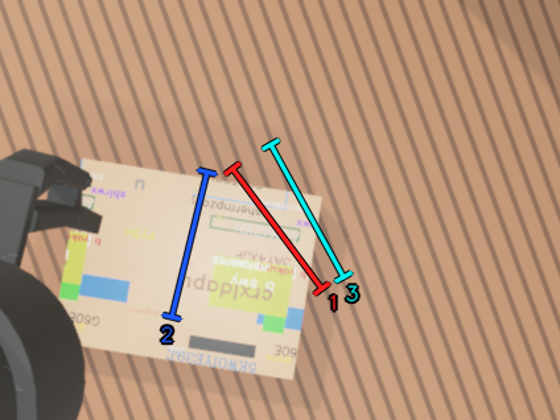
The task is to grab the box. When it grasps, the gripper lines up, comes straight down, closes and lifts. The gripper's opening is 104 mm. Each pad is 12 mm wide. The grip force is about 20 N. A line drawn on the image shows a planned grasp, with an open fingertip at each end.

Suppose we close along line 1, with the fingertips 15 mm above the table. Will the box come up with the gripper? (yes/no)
no
